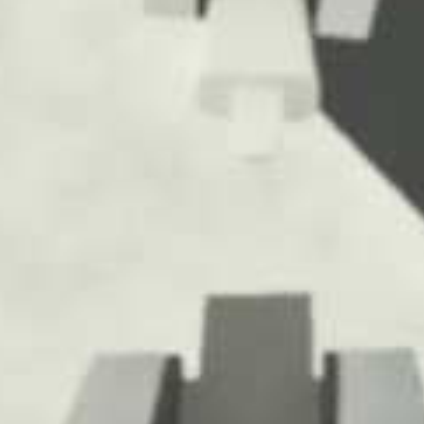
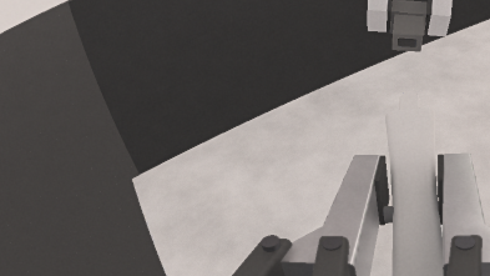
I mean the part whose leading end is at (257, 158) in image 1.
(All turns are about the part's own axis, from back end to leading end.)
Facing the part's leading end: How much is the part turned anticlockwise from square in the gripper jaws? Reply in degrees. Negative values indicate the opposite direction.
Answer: -0.3
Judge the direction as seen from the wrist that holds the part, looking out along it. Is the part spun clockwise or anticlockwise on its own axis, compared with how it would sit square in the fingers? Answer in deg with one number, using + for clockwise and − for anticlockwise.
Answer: -0.3
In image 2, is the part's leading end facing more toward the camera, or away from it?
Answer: away
